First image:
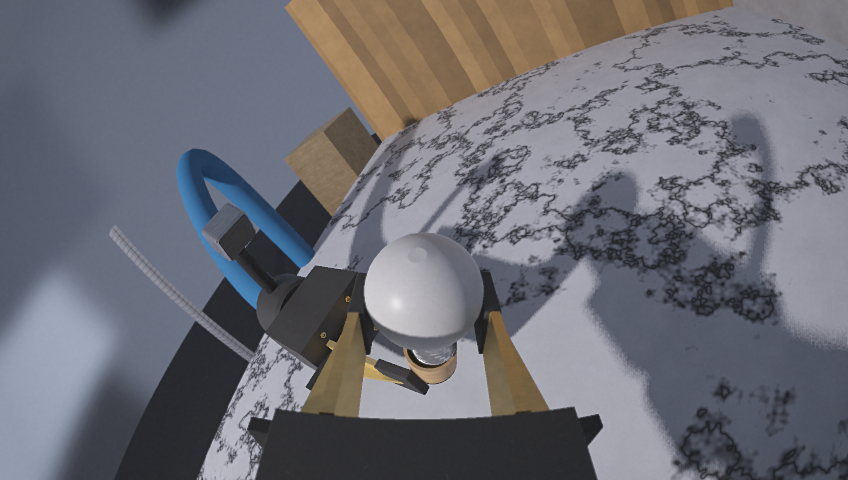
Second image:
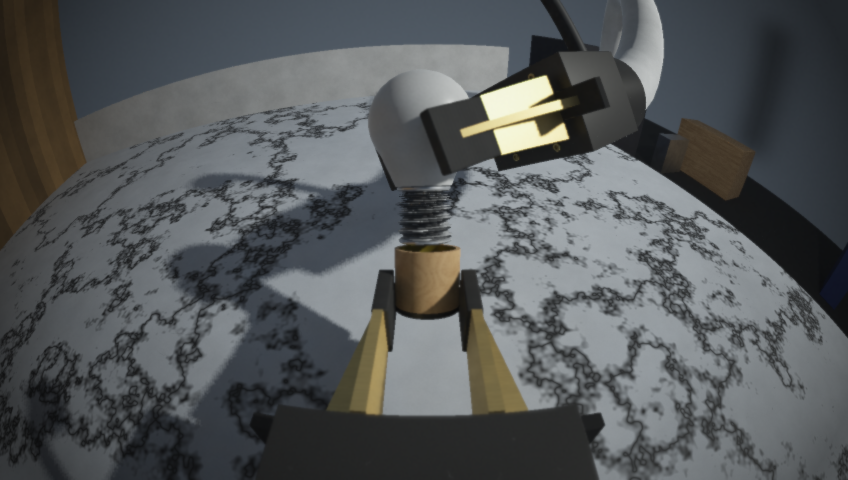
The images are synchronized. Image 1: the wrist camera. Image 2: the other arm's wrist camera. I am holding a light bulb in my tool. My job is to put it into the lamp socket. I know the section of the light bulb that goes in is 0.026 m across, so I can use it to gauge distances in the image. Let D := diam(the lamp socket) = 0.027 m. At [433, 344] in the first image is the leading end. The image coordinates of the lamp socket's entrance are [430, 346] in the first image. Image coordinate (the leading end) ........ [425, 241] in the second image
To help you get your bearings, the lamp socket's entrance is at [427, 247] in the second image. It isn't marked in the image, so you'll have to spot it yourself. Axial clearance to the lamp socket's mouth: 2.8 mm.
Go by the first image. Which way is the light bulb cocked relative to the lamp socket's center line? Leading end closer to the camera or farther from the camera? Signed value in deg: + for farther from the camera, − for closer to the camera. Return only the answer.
-3
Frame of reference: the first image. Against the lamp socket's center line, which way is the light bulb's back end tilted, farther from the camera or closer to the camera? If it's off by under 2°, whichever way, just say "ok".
Farther
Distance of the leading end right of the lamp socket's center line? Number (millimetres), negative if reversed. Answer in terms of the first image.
2
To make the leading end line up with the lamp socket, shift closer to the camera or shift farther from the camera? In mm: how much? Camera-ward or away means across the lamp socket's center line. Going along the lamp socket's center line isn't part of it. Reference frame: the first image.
Farther, 1 mm
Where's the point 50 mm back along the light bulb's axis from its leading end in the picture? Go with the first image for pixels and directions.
[425, 299]
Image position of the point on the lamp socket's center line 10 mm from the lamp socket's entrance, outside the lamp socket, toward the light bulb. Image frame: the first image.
[428, 340]
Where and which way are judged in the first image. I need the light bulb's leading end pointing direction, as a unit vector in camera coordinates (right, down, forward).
[0.09, 0.67, 0.74]
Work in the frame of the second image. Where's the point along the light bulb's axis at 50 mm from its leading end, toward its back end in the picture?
[421, 135]
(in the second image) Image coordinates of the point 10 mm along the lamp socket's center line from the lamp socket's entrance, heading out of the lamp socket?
[427, 226]
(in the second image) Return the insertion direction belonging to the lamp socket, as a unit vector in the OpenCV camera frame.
[0.00, 0.99, 0.10]
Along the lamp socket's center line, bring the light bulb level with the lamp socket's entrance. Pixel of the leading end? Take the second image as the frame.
[425, 247]
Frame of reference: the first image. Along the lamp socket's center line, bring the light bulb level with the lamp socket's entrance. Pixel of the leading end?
[434, 346]
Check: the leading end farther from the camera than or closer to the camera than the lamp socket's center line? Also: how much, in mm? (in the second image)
Farther, 2 mm
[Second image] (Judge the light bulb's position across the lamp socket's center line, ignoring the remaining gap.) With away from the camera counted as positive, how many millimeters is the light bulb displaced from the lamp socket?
2 mm
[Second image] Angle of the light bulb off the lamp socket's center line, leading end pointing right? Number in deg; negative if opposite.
2
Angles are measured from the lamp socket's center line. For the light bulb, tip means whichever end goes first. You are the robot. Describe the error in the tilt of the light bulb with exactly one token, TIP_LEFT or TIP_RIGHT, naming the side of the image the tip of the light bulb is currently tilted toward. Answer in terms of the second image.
TIP_RIGHT
